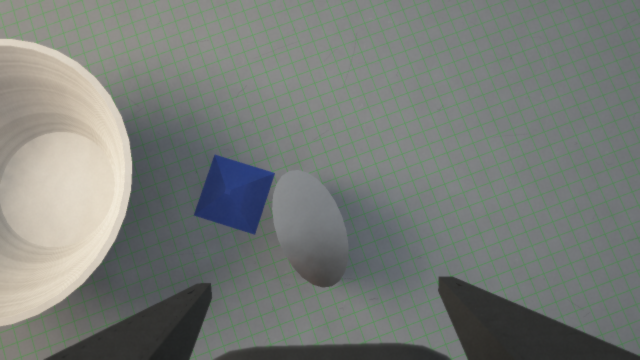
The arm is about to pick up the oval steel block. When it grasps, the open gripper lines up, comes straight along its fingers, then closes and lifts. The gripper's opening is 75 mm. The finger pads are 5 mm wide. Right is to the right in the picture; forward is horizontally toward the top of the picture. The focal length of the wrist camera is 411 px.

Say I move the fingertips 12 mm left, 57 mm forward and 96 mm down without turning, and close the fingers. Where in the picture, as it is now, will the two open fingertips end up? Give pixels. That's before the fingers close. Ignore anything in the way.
(238, 164) and (367, 160)

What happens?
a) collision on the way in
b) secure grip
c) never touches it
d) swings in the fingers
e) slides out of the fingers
e
